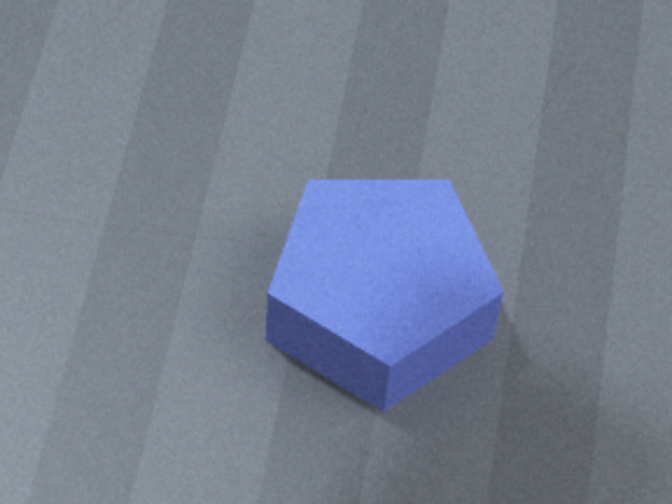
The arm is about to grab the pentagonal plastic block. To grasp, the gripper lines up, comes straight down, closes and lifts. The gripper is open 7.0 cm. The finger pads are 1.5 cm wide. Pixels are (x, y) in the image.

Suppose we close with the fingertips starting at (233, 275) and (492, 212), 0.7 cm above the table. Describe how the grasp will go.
It's held firmly, and lifts cleanly.
